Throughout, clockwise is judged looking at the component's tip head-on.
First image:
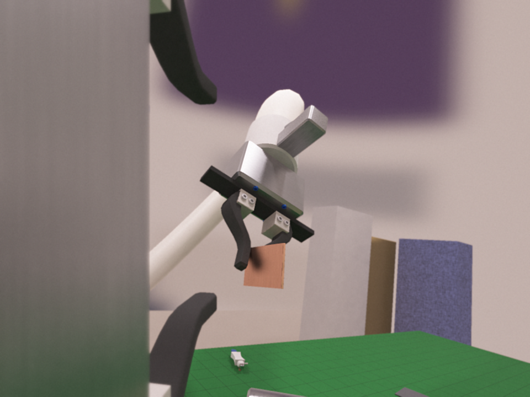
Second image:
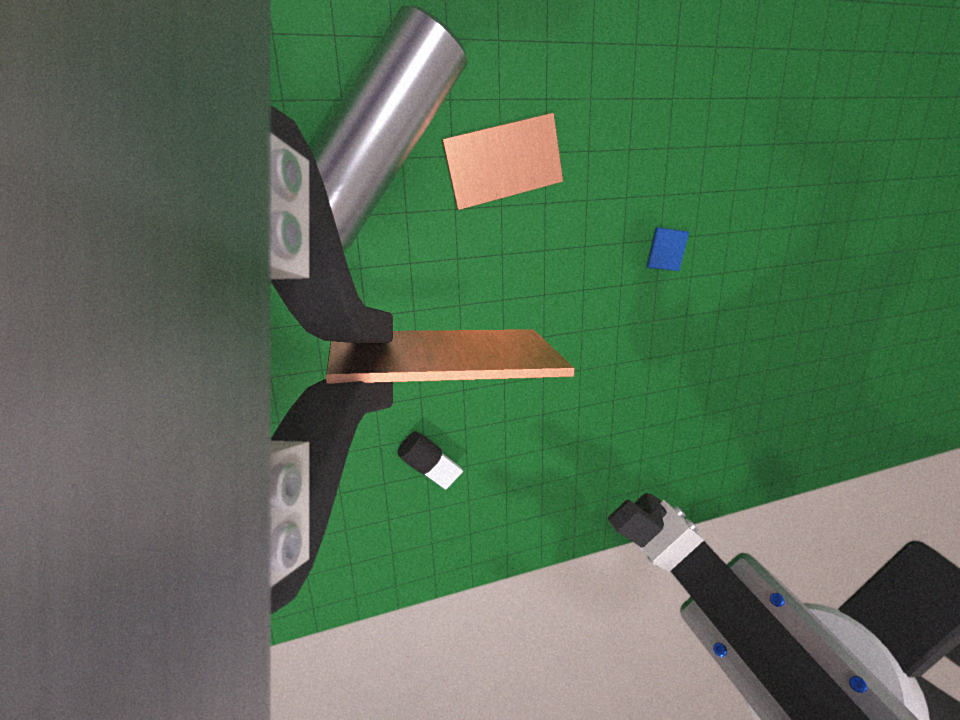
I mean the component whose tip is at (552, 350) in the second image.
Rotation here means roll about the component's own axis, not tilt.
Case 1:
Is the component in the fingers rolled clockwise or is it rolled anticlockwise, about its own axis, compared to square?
Anticlockwise
